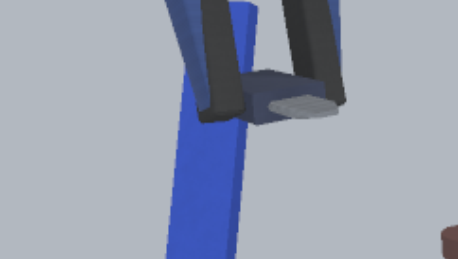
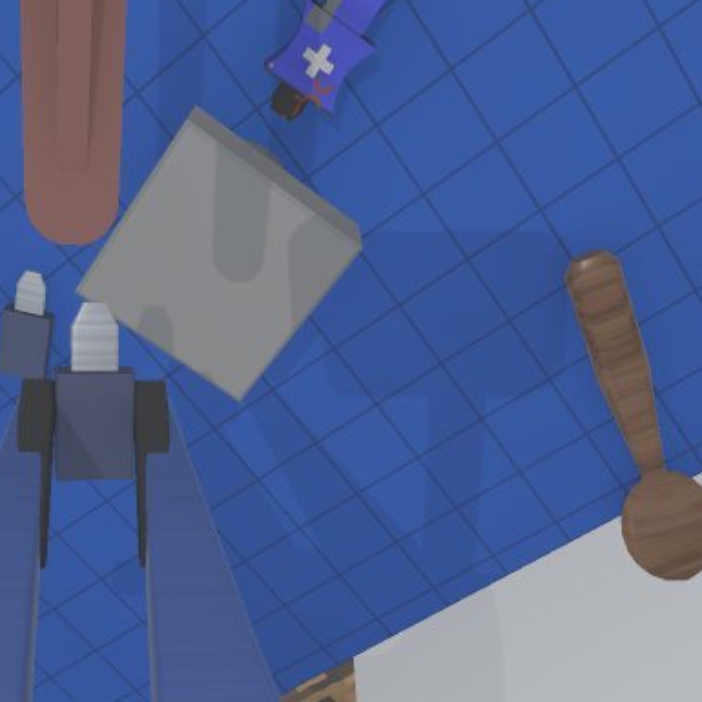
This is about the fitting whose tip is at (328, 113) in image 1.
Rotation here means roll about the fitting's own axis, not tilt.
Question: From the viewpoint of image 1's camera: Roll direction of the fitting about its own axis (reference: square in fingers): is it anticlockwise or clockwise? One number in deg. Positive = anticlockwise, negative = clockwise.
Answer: 5
